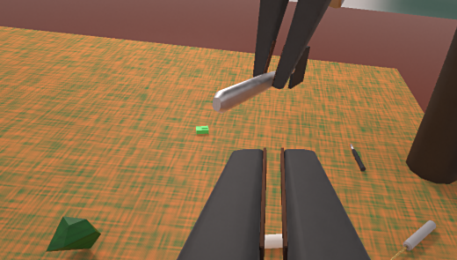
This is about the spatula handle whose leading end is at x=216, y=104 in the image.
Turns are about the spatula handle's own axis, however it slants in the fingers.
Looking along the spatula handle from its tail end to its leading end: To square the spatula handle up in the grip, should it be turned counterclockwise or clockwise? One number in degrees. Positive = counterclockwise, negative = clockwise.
7.8
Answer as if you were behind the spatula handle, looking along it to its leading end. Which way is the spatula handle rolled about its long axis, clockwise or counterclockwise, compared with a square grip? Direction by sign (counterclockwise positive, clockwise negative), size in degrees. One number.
-7.8
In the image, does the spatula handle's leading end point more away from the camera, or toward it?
toward
